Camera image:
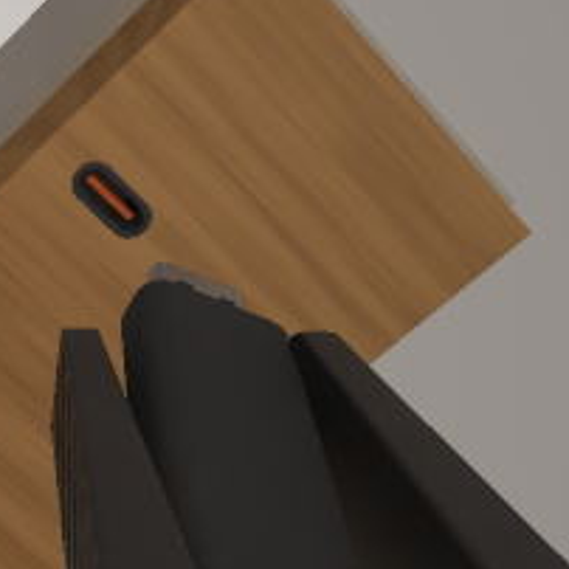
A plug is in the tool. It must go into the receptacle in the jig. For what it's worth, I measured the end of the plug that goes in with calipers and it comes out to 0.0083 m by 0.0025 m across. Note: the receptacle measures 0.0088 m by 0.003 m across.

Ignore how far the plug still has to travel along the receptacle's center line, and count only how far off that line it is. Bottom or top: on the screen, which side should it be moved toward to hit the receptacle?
bottom
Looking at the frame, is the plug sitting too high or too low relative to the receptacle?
Too high
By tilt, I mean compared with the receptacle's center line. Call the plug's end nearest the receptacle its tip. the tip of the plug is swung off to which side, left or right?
right
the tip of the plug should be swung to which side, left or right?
left
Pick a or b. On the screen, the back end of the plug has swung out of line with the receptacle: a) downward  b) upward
a
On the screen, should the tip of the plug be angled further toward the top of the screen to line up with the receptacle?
No
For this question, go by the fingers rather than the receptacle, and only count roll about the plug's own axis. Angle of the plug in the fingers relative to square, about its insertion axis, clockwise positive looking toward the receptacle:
+19.5°
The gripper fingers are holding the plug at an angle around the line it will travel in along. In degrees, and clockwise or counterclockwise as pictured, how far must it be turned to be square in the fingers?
19.5 degrees, counterclockwise
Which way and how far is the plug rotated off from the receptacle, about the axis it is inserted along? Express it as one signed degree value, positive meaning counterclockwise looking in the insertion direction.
+22.7°
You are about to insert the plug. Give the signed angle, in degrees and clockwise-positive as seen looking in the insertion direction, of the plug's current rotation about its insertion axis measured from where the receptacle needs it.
-22.7°
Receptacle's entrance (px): (111, 200)
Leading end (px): (195, 287)
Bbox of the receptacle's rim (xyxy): [78, 168, 144, 231]
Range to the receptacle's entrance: 13.0 cm
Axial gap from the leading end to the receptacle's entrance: 28 mm
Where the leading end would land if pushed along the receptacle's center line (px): (115, 175)
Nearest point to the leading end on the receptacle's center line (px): (190, 317)
